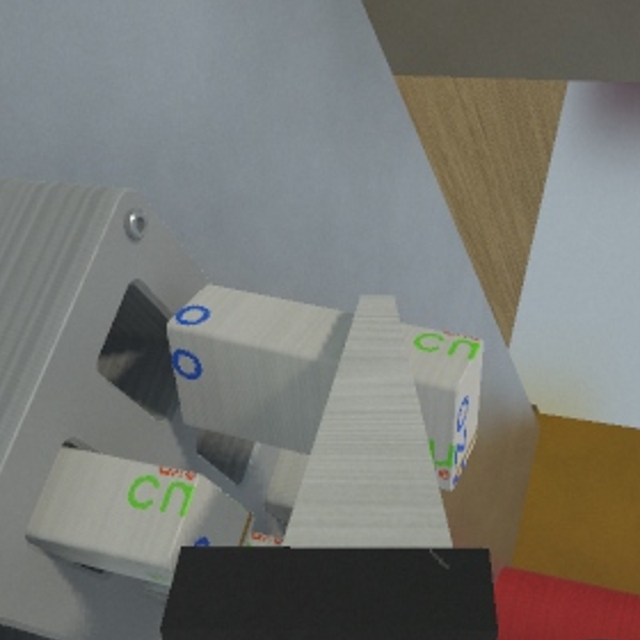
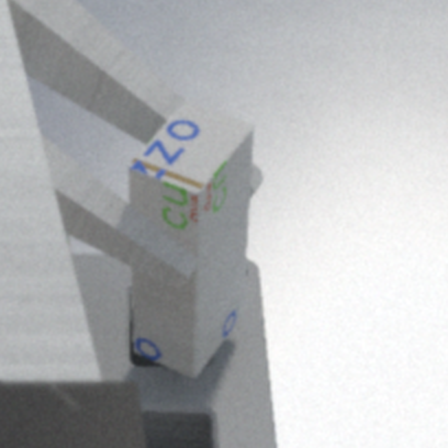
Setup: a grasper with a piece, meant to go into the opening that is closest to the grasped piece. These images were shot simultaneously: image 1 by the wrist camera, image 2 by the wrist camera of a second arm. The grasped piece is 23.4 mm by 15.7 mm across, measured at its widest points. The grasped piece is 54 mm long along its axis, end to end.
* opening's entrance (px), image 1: [151, 356]
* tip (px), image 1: [195, 354]
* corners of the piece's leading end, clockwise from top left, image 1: [164, 323], [208, 281], [222, 381], [183, 426]
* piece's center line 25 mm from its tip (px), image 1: [315, 381]
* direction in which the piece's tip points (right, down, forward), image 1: [-0.94, -0.22, 0.28]
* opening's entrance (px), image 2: [168, 324]
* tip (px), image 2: [189, 330]
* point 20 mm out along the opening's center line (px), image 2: [172, 258]
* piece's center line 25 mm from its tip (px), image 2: [190, 250]
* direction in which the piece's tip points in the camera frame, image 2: [0.09, 0.74, 0.67]
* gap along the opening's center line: 5 mm
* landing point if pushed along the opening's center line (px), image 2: [188, 345]
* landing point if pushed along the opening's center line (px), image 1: [175, 351]

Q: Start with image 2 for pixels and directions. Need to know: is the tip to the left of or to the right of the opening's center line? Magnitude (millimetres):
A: 5 mm right

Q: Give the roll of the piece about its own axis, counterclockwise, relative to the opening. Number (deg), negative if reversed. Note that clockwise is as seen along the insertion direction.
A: -31

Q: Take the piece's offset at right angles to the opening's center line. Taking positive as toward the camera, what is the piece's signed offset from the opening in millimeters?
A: +6 mm

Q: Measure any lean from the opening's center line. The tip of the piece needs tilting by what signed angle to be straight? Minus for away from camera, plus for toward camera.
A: +4°

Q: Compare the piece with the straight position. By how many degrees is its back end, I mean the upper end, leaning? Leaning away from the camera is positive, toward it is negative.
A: -4°

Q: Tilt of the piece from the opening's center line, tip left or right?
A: right

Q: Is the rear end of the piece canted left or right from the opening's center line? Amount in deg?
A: 2 degrees left
